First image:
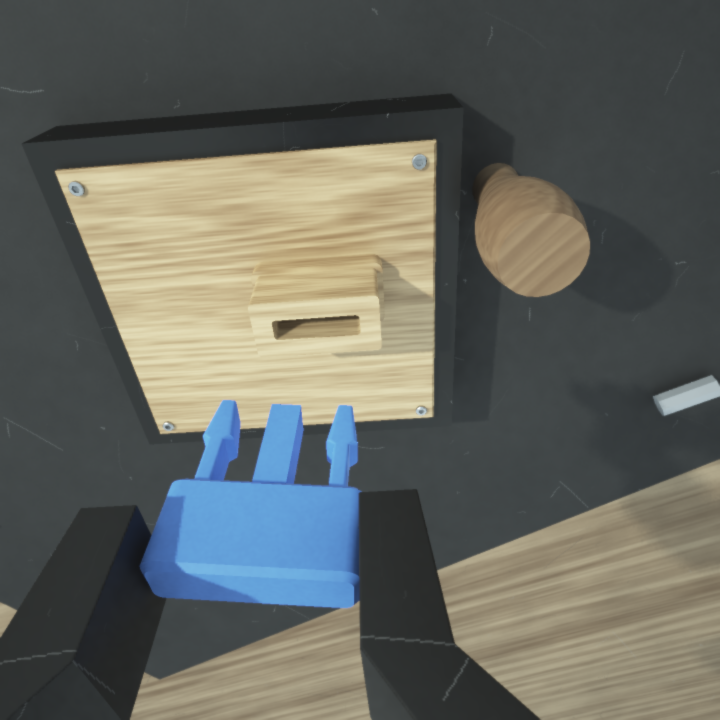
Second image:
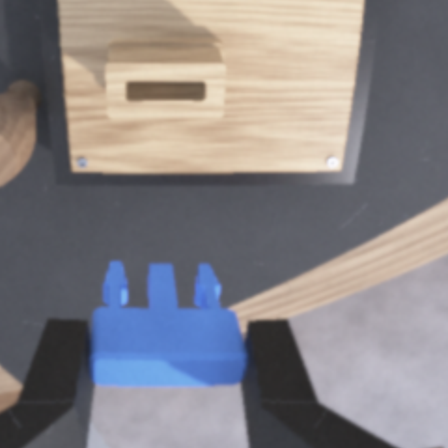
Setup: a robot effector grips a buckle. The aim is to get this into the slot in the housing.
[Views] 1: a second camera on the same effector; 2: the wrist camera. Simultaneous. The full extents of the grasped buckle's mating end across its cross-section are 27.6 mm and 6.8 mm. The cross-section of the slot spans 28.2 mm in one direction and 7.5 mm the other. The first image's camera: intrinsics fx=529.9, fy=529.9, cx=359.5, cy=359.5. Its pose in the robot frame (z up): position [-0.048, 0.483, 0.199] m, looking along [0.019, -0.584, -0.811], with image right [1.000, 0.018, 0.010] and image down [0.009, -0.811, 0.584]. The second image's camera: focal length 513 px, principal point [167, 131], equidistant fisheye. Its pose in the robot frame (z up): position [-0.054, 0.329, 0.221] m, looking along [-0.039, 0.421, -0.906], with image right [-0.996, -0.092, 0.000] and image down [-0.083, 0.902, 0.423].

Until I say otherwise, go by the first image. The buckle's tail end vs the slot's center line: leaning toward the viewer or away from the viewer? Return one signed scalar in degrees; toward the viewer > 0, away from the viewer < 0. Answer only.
-5
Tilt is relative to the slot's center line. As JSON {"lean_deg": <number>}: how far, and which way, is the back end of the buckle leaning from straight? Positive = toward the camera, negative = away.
{"lean_deg": -5}
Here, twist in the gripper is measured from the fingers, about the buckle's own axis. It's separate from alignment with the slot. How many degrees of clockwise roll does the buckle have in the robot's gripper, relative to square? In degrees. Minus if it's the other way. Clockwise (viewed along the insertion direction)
5
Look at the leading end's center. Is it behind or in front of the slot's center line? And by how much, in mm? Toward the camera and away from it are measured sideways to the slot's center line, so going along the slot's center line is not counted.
23 mm in front
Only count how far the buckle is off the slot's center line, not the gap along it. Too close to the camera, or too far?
Too close.
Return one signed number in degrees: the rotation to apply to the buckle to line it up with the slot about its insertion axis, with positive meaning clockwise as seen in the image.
-5
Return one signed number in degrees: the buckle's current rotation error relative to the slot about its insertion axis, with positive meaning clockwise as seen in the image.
5
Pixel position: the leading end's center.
[288, 415]
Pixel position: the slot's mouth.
[316, 327]
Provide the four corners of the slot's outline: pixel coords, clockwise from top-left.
[271, 320], [359, 314], [361, 334], [274, 340]
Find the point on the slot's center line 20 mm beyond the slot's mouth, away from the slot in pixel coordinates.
[312, 364]
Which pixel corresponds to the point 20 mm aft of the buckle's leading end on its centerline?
[269, 504]
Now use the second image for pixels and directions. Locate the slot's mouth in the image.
[165, 91]
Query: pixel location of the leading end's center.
[159, 273]
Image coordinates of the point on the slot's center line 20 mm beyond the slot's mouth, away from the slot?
[165, 113]
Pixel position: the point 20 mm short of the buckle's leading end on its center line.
[164, 326]
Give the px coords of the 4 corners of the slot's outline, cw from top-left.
[124, 81], [206, 81], [205, 101], [125, 101]
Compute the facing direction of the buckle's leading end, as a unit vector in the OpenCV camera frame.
[-0.07, -0.35, 0.93]
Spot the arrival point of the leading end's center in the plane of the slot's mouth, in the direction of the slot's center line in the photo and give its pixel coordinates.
[162, 150]
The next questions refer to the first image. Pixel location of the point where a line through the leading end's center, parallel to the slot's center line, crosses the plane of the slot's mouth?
[311, 261]
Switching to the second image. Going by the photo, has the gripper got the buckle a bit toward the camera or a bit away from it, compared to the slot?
A bit away from the camera, 23 mm.
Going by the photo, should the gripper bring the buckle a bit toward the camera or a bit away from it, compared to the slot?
A bit toward the camera, 23 mm.
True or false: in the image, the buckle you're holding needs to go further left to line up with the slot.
False
